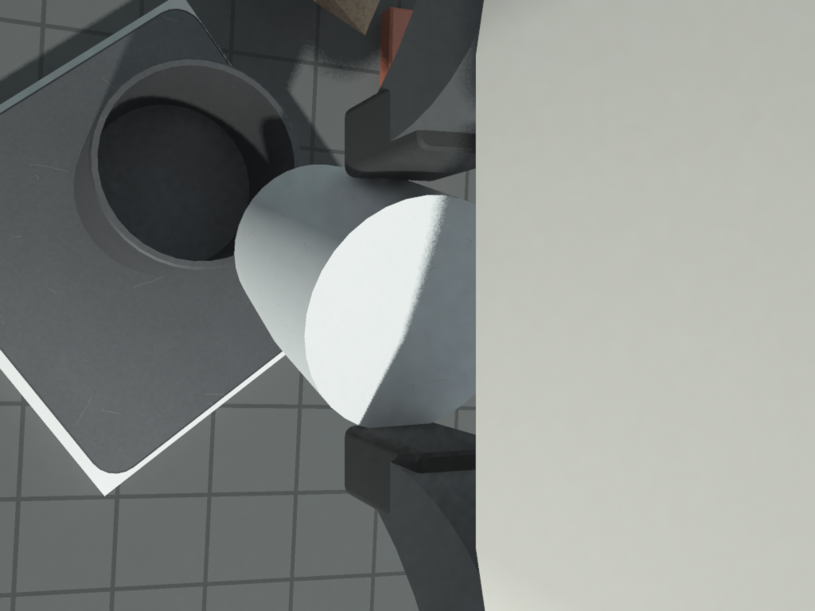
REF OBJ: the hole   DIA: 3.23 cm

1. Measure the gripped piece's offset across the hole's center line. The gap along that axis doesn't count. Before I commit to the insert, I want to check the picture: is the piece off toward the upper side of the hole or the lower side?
It's off toward the lower side in the picture.

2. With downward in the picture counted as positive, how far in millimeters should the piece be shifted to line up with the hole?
-13.4 mm

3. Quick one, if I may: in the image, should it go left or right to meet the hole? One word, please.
left

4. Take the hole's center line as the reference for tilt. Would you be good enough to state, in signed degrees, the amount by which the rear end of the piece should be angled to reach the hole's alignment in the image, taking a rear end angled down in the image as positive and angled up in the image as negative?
-19°

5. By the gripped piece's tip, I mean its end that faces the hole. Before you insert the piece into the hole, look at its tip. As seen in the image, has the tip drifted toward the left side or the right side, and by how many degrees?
The left side, 9 degrees

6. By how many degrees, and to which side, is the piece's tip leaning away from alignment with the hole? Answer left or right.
9 degrees, left
